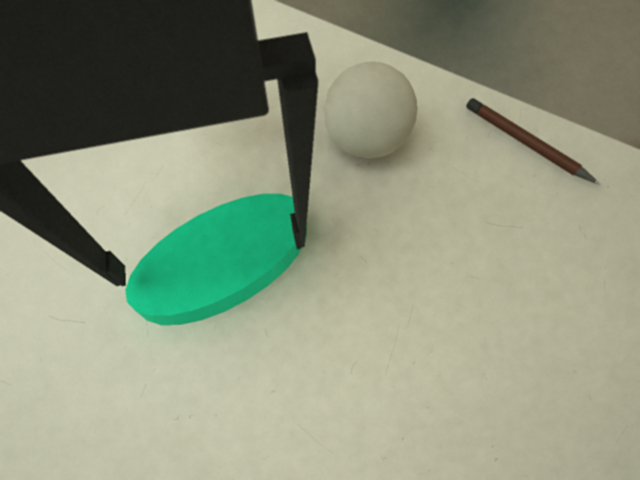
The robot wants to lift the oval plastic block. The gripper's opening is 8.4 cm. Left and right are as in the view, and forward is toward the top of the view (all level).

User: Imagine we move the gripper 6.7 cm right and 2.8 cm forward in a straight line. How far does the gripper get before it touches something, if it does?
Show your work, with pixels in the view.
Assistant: Path of the gripper's tip: (211, 257) to (345, 208)
Height above the table: 3.0 cm to 3.0 cm
Nothing is in the way.
Answer: All the way
